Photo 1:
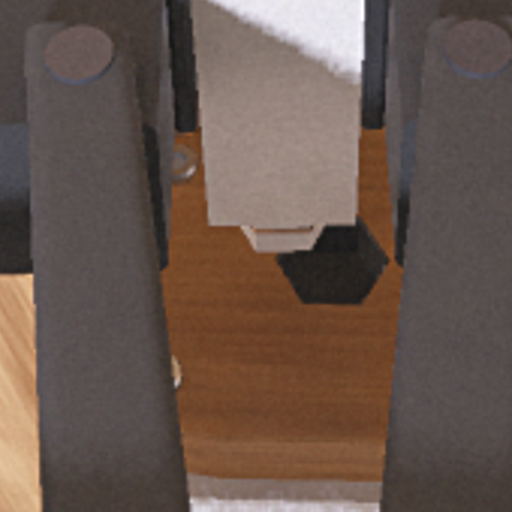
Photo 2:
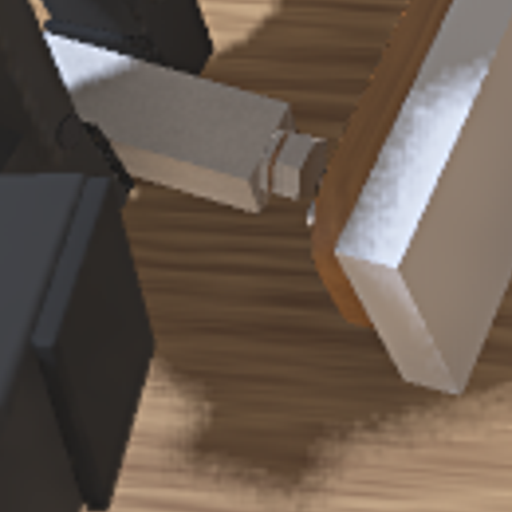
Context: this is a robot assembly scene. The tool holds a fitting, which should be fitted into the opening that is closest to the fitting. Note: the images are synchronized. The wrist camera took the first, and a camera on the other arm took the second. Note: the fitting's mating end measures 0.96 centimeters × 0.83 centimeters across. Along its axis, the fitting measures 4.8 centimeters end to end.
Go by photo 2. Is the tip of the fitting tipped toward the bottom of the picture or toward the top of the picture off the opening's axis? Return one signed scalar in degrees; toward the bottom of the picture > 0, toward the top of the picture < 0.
2
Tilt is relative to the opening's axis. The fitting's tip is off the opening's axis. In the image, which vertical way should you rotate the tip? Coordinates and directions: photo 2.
Up
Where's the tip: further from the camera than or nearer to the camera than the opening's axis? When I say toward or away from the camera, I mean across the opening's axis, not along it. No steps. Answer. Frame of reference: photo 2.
nearer
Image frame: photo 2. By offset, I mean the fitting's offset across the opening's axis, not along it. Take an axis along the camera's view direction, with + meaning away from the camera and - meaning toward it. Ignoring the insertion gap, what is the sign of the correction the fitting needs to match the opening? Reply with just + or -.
+
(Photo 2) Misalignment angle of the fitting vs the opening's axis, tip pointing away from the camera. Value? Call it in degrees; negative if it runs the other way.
5
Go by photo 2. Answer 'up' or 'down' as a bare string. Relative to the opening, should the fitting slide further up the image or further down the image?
up
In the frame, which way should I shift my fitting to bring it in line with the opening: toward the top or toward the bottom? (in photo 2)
top
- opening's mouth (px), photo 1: [332, 259]
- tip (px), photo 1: [282, 210]
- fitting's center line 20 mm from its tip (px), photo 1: [279, 88]
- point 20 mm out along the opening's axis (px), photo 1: [334, 128]
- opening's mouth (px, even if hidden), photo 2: [393, 163]
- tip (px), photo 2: [312, 170]
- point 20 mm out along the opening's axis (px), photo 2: [262, 131]
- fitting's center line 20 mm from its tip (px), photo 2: [178, 130]
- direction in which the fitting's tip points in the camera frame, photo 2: [0.95, 0.26, -0.18]
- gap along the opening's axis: 0.98 cm
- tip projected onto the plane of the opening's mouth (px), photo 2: [377, 186]
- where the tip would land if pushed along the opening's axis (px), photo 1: [283, 271]
